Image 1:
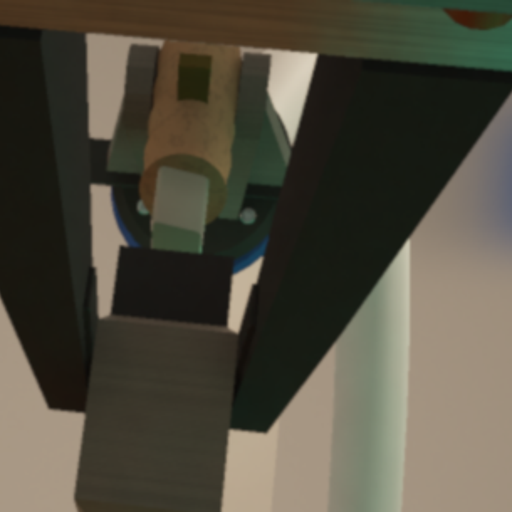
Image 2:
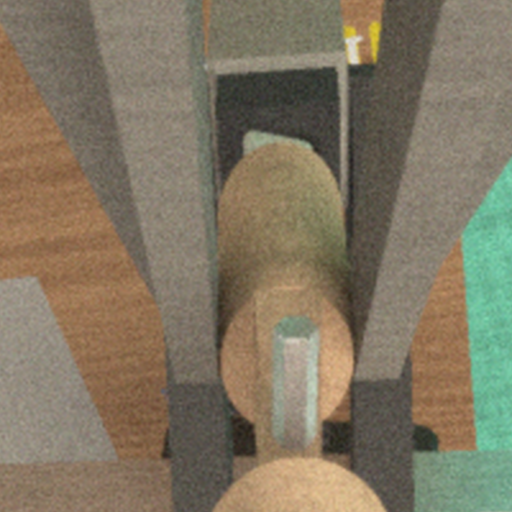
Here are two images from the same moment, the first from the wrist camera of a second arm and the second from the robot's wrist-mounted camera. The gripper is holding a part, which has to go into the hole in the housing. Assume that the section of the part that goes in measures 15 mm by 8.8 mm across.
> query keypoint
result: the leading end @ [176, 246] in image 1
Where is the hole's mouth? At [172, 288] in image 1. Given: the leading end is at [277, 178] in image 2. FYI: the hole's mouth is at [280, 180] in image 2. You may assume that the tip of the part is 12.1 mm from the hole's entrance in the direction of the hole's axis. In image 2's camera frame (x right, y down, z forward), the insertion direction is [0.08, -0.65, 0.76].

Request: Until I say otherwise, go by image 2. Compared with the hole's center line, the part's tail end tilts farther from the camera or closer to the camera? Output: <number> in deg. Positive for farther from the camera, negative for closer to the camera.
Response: +1
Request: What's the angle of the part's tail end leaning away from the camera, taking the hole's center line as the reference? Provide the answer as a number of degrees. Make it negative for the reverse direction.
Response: +1
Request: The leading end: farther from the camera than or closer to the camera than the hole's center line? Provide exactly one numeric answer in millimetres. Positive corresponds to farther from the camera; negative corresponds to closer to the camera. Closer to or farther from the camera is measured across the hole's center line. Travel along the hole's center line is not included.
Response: -7.4
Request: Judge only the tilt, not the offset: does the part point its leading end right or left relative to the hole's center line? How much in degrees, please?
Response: 1° left
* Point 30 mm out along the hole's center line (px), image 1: [191, 129]
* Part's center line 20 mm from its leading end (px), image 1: [189, 146]
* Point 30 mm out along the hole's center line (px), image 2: [283, 301]
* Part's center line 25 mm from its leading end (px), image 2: [283, 288]
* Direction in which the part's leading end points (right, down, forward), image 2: [0.06, -0.66, 0.75]
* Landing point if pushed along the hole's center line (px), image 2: [276, 134]
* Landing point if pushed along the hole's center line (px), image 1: [168, 309]
